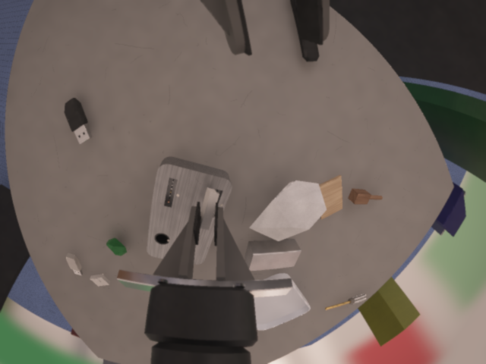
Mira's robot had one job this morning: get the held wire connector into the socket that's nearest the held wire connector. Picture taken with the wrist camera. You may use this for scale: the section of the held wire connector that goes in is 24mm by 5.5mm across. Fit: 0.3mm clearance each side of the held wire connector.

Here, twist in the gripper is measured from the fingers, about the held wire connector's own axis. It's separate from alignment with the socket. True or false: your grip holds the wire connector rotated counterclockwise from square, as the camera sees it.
False
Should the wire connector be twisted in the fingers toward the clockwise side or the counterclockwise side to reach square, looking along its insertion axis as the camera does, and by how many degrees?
the counterclockwise side, 14.5 degrees
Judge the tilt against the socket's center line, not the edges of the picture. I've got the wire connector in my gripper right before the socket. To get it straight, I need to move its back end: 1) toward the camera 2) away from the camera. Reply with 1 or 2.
2
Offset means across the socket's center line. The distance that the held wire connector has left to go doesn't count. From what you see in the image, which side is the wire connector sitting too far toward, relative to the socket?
The left
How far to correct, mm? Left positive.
-6.1 mm
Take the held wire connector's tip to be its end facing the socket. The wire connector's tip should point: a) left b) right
b
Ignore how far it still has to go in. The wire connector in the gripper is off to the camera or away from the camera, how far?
To the camera, 3.8 mm.
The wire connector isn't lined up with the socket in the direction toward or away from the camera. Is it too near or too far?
Too near
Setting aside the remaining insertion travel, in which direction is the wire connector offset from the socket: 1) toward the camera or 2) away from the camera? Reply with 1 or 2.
1
